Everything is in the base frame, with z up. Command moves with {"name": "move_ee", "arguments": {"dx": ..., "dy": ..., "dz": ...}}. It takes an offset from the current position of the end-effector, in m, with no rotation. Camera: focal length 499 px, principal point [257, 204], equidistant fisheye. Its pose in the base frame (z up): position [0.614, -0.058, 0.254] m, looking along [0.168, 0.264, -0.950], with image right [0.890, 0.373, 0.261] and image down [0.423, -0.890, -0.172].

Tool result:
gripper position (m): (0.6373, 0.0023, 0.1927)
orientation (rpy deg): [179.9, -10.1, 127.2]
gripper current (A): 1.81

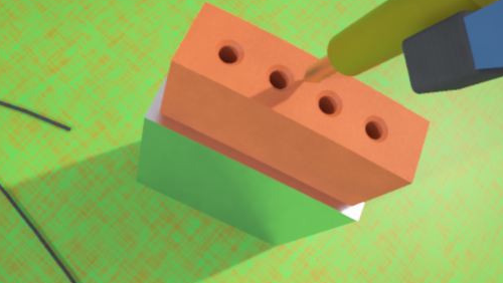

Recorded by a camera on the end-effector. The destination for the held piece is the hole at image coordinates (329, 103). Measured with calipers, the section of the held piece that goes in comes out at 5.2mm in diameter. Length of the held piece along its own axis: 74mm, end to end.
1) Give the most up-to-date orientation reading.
[179.9, -10.1, 127.2]
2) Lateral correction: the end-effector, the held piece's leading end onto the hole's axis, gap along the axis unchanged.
{"name": "move_ee", "arguments": {"dx": 0.0091, "dy": -0.0025, "dz": 0.0000}}
